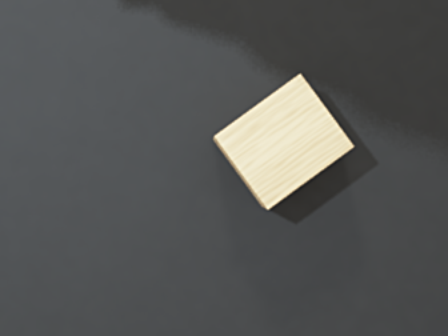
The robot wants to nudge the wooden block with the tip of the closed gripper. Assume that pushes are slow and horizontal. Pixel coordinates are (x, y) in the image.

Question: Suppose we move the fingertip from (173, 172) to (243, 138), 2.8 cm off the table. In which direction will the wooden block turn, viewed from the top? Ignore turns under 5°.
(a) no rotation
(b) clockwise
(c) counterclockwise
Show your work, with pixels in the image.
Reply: In the image, it goes mostly right.
The center of mass is at (280, 142).
The push's line passes above the center of mass.
Pushing right, above the center of mass, turns it clockwise.
Answer: b
